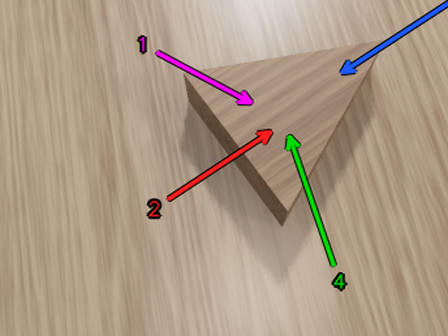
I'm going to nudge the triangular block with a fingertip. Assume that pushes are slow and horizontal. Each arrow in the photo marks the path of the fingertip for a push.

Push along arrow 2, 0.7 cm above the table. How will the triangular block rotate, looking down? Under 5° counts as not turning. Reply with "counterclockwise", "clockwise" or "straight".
straight
